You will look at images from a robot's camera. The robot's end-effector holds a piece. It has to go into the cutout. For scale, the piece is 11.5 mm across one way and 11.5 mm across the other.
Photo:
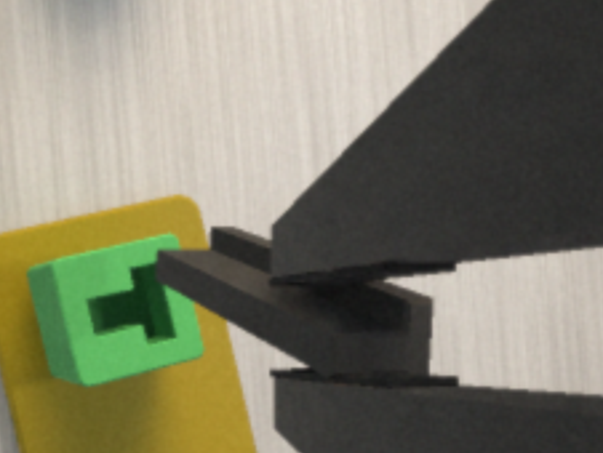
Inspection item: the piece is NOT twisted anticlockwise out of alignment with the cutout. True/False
True
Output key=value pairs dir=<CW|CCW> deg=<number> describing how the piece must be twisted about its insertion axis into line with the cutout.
dir=CCW deg=13
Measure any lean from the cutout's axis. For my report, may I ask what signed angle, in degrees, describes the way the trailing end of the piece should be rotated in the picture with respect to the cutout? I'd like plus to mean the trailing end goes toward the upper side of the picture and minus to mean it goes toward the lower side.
+10°
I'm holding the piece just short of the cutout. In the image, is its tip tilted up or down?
Up
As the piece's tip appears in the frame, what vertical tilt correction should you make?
Tip tilted down
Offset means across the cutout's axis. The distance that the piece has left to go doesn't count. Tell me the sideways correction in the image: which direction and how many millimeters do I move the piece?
Left, 4.8 mm
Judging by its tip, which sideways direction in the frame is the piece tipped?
Left
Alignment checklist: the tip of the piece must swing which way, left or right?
right
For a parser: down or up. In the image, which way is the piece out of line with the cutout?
up
